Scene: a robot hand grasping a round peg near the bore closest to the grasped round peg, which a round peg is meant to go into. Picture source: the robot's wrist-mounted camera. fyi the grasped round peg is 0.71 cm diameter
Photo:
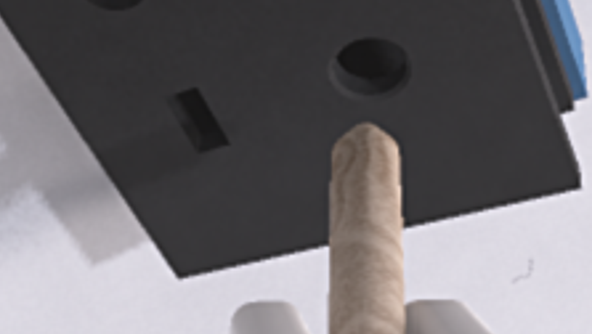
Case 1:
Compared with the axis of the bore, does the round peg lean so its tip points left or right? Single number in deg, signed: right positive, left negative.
-3
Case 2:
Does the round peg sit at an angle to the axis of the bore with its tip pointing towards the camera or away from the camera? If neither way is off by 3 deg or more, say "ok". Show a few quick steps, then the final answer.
If it were straight, the round peg would be seen about 41° from end-on
It's seen about 35° from end-on
Its tail end leans 41 - 35 = 6° towards the camera, so its tip points away from the camera
So: away
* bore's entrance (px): [369, 70]
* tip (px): [364, 133]
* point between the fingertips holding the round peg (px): [346, 325]
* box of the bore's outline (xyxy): [333, 41, 406, 98]
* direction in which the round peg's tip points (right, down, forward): [0.18, -0.66, 0.72]
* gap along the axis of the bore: 11.3 mm
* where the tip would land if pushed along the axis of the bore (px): [369, 70]
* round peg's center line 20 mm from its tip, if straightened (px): [355, 262]
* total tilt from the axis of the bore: 7 deg
